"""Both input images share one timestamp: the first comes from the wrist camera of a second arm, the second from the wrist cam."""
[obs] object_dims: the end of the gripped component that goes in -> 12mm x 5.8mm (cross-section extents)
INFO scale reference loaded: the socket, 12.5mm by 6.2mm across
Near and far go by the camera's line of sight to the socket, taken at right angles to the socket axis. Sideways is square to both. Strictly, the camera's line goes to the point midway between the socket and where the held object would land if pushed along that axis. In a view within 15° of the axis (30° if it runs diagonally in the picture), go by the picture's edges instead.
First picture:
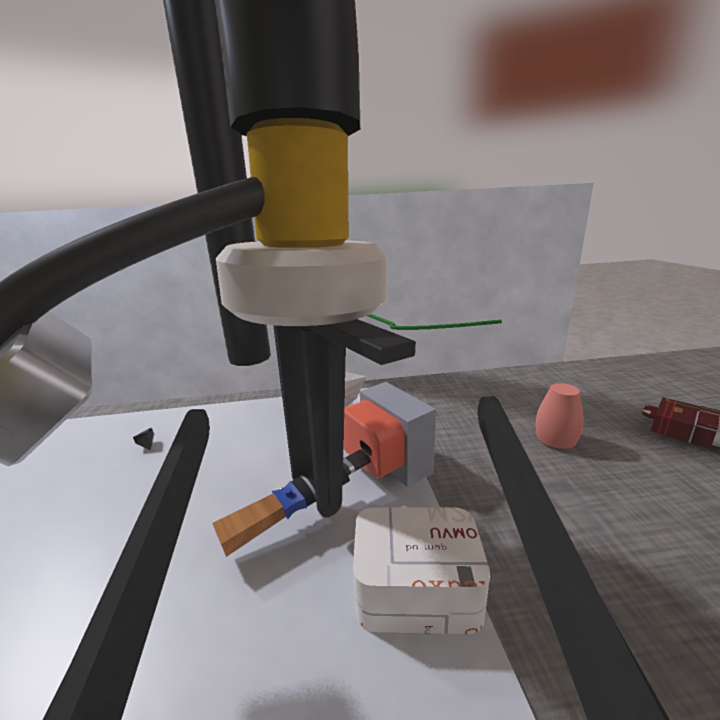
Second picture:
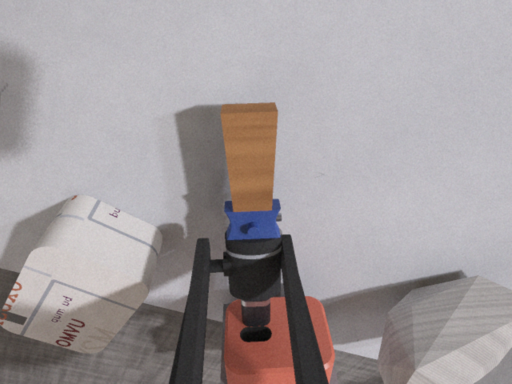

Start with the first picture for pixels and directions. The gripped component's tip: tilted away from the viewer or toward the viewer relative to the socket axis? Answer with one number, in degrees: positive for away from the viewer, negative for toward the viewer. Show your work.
If it were straight, the gripped component would be seen about 64° from end-on
It's seen about 67° from end-on
Its back end leans 67 - 64 = 3° away from the viewer, so its tip points toward the viewer
Final answer: -3
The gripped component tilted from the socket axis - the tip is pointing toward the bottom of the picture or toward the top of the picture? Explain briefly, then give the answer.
Tip at (365, 455)
50 mm back along its center line: (292, 497)
If it were straight, that would be at (291, 490)
The difference has a component of 6.4 px toward the bottom of the picture
At about 1.87 px/mm, that's 6.4 / 1.87 = 3.4 mm
Its back end leans asin(3.4 / 50) = 4° that way, so its tip points toward the top of the picture
Final answer: Up
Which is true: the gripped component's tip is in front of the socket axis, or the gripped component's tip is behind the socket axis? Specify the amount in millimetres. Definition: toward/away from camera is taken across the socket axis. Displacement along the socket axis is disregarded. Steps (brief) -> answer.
The first picture: tip at (365, 455), socket at (365, 447)
The second picture: tip at (256, 320), socket at (255, 334)
Let g be the gap along the axis, d the offset away from the first picture's camera, and s the offset downward in the first picture
s ≈ 4.0 mm
In the first picture it looks 2.3 mm out along the axis: 0.89 g + 0.45 d = 2.3
In the second picture it looks 0.4 mm across the axis (right is positive): 0.73 d - 0.68 s = 0.4
Solving: g = 0.4 mm, d = 4.3 mm
Final answer: Behind, 4.3 mm
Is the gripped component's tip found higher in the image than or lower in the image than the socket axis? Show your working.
Tip at (365, 455), socket at (365, 447)
Gap along the axis ≈ 0.4 mm
Pushed straight in, it lands at (365, 455)
Its miss has a component of 6.8 px toward the bottom of the picture
Scale that way ≈ 1.67 px/mm
Offset = 6.8 / 1.67 = 4.1 mm
Final answer: Lower
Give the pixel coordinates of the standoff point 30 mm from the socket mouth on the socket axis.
(323, 467)
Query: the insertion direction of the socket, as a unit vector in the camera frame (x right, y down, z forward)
[0.82, -0.25, 0.51]
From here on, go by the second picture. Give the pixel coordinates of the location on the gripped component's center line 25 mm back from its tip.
(254, 277)
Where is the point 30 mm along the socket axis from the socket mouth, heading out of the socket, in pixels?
(254, 286)
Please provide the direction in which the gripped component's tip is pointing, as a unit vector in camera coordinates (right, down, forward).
[0.02, 0.87, 0.50]
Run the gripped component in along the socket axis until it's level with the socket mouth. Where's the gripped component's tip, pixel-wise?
(256, 321)
